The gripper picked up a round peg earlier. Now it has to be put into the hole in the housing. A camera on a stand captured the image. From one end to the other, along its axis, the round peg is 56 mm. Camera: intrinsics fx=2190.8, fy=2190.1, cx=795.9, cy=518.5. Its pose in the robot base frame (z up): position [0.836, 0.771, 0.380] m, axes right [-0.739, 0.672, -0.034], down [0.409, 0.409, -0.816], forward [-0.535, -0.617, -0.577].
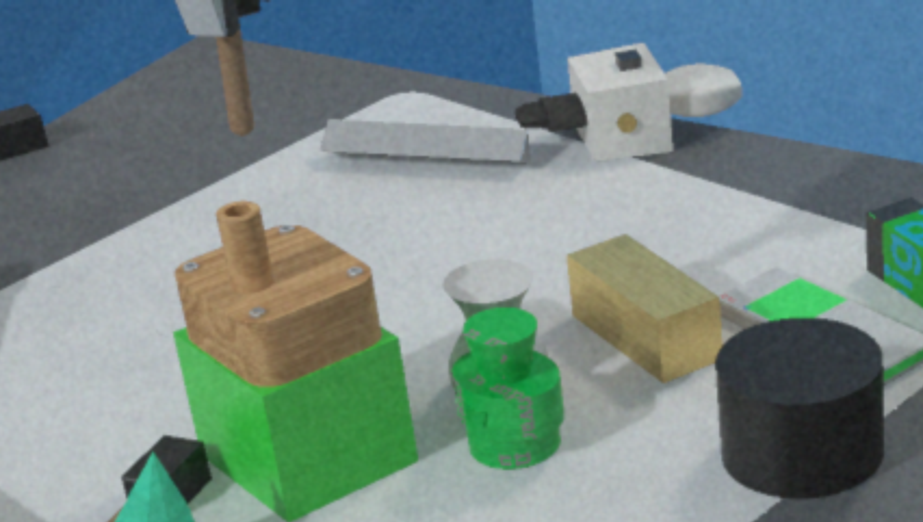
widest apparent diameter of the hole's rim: 28 px
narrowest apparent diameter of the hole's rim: 12 px
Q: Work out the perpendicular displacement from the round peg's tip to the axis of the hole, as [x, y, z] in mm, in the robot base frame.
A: [4.2, -3.1, 0.0]
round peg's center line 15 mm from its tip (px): (235, 79)
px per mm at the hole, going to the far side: 1.7
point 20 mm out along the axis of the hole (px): (223, 141)
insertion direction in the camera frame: [0.03, 0.82, 0.58]
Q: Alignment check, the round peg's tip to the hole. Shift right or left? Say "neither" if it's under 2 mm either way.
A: left
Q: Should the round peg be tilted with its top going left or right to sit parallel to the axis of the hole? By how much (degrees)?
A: 2 degrees left
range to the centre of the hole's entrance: 60.6 cm
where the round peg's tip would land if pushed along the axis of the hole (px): (257, 208)
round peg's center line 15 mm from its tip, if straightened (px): (232, 81)
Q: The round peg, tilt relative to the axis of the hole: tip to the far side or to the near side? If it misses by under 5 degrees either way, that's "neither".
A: neither
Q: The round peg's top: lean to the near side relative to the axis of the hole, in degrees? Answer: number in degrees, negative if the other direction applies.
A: -2
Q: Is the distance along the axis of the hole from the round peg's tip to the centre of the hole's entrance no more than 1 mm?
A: no
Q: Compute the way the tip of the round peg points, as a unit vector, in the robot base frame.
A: [0.06, 0.02, -1.00]
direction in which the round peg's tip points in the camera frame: [0.00, 0.85, 0.53]
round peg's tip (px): (243, 134)
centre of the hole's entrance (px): (237, 210)
